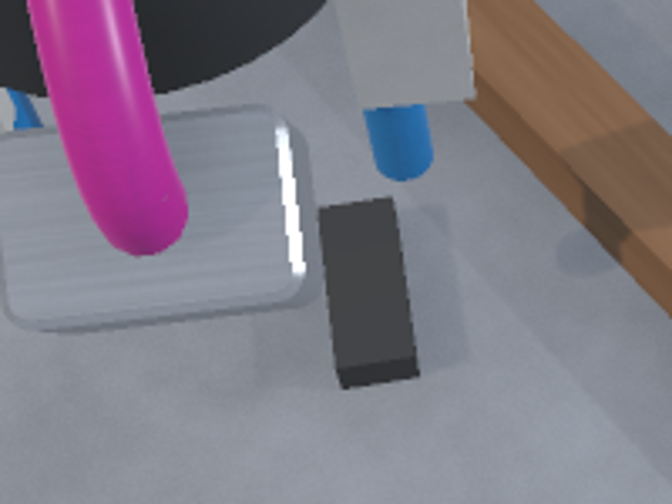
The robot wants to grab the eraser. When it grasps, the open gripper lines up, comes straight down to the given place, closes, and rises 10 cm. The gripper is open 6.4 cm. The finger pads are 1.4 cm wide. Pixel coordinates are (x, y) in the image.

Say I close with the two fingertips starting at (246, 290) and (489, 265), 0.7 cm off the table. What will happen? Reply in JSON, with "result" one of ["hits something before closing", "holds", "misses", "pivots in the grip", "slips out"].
{"result": "holds"}
